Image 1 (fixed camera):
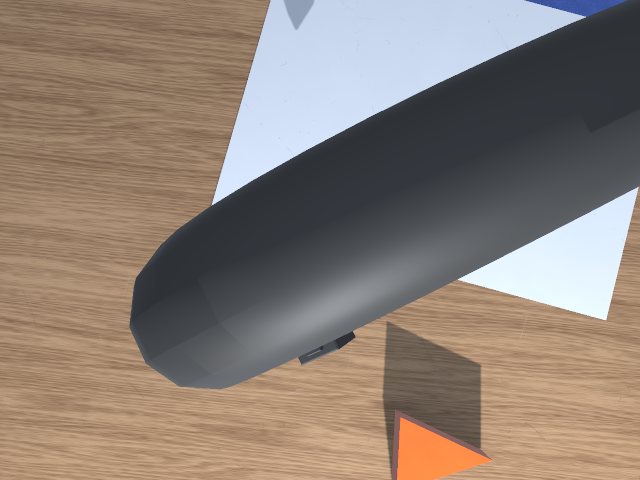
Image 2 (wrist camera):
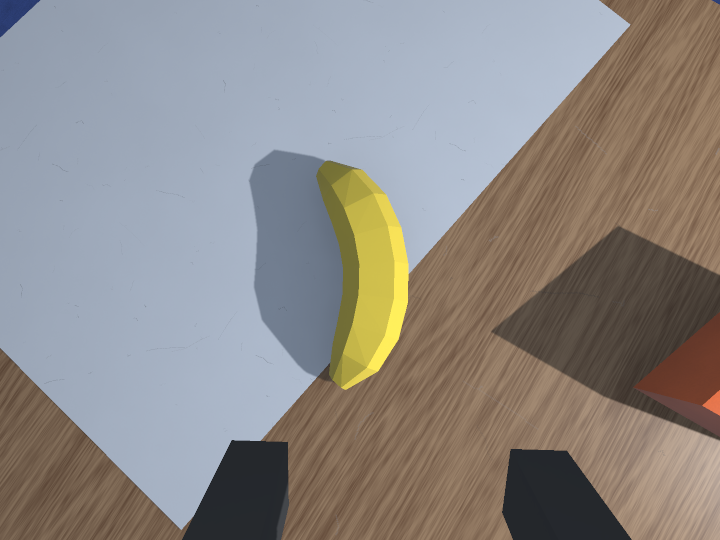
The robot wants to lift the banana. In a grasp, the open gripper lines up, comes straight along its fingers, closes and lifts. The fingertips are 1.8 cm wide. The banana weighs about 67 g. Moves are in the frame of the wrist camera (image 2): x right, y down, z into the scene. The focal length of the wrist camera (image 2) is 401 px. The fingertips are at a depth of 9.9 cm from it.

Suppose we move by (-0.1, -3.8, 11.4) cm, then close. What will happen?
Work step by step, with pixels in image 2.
Open fingertips: (324, 292) and (424, 294)
Their height above the table: 0.7 cm
Way in: clear.
The fingers overlap it by 2.6 cm from their tips.
Width at the pads: 3.4 cm
Once gripped, the pads press on it head-on.
Weight: about 67 g
Center of mass: (365, 267)
The pads can hold that.
Answer: It's held firmly, and lifts cleanly.
